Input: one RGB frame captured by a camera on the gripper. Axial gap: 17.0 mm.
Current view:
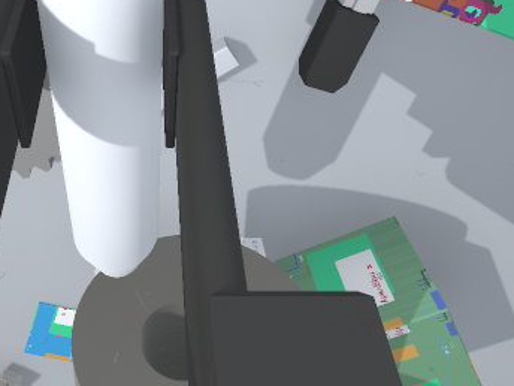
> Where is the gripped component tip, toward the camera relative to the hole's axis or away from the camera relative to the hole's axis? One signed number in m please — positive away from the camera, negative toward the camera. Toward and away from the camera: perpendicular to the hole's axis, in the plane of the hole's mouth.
0.0141

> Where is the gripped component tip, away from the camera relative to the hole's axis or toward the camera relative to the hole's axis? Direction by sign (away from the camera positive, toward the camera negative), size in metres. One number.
0.0141

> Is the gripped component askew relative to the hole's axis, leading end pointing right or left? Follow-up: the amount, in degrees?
left, 1 deg

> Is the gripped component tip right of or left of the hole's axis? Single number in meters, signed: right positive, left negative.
-0.0179

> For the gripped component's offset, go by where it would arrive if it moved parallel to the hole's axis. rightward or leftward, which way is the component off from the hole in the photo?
leftward

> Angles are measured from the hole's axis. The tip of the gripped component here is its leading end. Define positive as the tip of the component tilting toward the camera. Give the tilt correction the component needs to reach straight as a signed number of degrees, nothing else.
15

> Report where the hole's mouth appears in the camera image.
(182, 339)

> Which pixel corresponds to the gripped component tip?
(117, 254)

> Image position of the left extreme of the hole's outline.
(140, 340)

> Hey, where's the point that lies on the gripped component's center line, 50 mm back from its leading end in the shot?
(110, 142)

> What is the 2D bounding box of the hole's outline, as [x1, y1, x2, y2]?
[140, 302, 225, 380]

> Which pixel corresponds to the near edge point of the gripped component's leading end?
(116, 277)

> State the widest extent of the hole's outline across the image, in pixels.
85 px

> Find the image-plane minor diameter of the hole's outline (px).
77 px

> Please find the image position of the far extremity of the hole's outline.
(179, 302)

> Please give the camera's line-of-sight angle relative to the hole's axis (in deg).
37 deg

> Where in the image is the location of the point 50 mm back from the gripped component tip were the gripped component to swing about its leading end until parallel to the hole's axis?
(109, 106)

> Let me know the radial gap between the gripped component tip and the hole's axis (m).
0.0228 m
